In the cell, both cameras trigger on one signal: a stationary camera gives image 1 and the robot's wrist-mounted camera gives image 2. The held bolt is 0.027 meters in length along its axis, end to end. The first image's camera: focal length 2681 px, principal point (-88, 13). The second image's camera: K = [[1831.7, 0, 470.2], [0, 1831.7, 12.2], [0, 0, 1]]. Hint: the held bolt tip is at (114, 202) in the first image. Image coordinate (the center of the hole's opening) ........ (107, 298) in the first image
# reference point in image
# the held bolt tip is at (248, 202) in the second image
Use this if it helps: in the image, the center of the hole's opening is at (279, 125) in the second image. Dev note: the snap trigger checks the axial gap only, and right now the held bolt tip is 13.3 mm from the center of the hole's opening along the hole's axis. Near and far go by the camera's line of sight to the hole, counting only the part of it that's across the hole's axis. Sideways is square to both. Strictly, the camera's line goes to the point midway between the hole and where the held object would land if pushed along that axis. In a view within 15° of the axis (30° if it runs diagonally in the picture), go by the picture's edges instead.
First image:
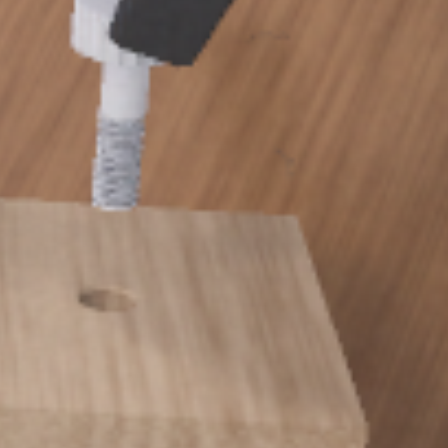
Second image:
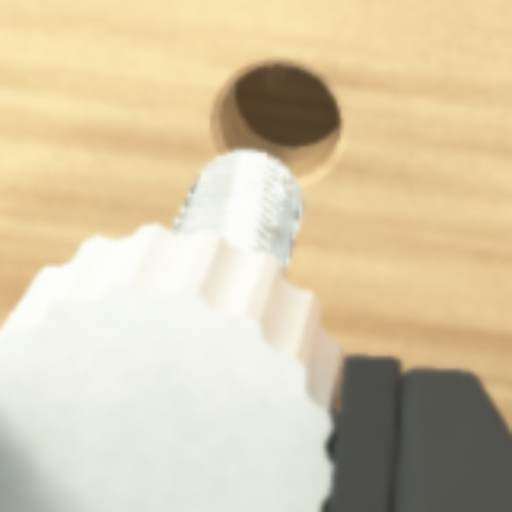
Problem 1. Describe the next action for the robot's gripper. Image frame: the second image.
It's lined up and straight, so guide it straight in.
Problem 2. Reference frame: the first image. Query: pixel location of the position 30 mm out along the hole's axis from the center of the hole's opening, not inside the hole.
(128, 79)
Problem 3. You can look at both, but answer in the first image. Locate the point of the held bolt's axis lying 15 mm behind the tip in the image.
(124, 92)
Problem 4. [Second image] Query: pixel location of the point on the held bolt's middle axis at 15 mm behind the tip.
(199, 327)
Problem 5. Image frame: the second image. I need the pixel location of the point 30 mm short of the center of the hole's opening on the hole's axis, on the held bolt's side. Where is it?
(191, 351)
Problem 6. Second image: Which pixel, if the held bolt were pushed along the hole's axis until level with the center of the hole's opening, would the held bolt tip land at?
(280, 120)
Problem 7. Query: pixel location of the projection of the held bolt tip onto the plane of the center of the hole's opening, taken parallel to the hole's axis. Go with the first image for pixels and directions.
(105, 298)
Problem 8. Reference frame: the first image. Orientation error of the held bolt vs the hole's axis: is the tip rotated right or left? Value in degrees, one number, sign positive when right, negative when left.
0
